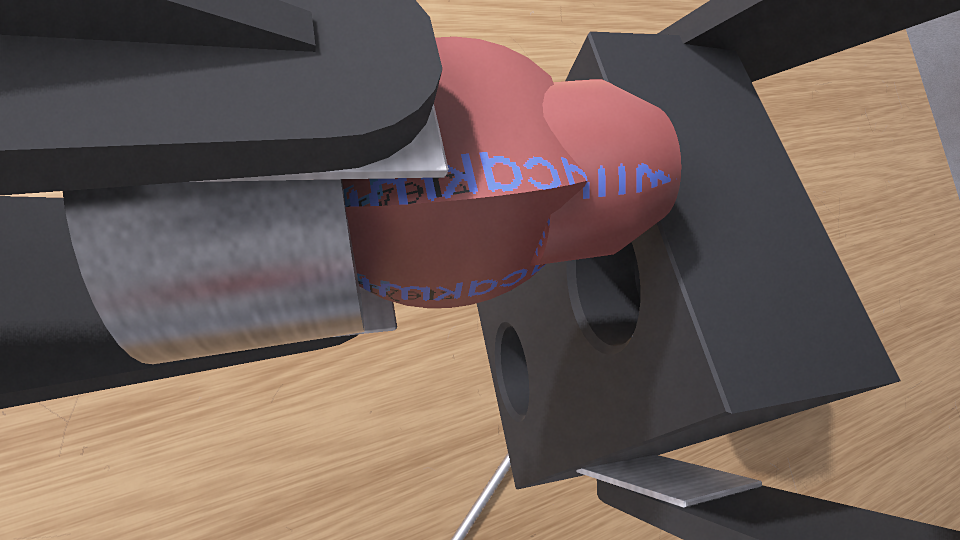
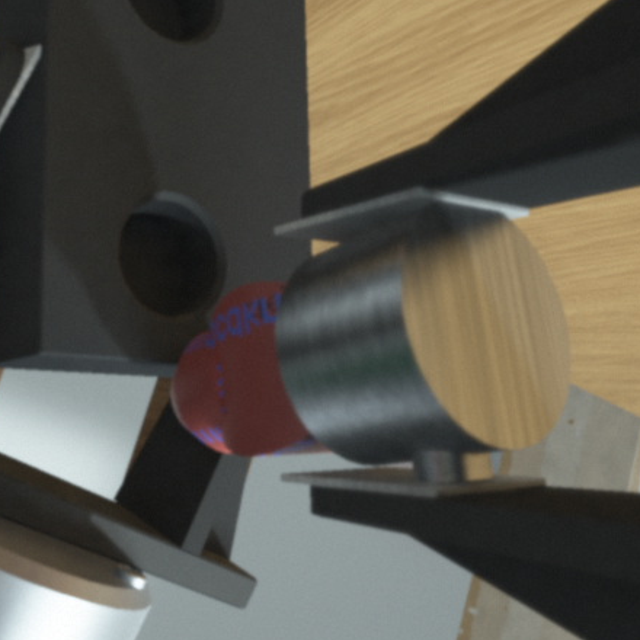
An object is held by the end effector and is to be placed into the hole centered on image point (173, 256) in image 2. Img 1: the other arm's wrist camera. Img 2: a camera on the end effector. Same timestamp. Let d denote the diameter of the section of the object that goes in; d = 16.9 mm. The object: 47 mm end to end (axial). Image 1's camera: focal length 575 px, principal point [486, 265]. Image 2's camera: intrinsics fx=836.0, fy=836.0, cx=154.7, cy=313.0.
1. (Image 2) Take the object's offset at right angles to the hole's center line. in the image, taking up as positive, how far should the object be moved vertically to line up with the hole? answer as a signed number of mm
+20 mm
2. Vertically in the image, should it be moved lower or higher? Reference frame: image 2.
Higher
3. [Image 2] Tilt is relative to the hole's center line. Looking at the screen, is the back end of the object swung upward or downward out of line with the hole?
upward
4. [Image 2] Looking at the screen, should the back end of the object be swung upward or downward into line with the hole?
downward
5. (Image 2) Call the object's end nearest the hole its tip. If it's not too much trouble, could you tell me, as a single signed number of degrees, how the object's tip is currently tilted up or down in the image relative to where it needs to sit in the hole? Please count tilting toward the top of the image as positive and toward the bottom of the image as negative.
-6.0°
